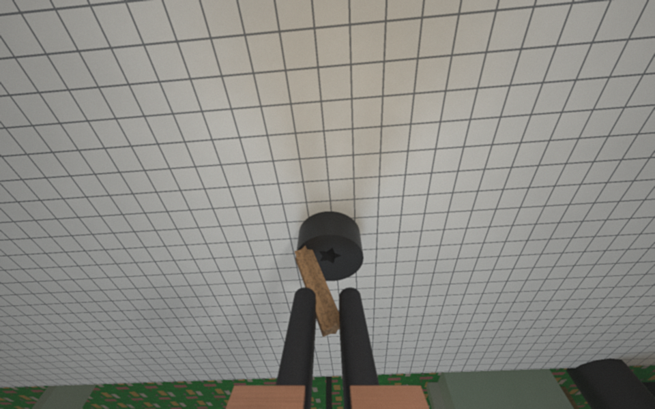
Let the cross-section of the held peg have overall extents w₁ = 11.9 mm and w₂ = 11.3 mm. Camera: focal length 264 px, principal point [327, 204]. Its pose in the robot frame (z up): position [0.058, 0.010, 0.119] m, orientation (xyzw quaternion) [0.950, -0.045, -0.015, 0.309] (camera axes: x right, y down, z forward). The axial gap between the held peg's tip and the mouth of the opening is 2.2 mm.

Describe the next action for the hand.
Swing the held peg's tail end 21.1° to the left and 4.2° nearer to the camera, pivoting on its tip. Twist it 2.7° anticlockwise, as seen from its tail end. Shift the held peg 16.6 mm to the right and 4.5 mm further from the camera. Then slide it straight in.
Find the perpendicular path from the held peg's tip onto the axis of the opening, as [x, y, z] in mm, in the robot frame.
[15.8, -7.0, 0.0]
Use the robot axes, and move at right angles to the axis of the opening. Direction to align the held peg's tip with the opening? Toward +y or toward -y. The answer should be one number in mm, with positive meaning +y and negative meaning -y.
-7.0
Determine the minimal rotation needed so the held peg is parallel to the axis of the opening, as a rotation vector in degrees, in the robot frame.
[-7, -20, 0]
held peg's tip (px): [302, 252]
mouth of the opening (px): [329, 255]
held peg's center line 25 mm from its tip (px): [315, 286]
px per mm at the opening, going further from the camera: 1.1
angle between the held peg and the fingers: 33.5°
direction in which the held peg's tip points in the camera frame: [-0.36, -0.62, 0.70]
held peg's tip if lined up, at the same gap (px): [329, 258]
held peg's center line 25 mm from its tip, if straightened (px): [299, 286]
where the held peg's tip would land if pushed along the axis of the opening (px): [302, 249]
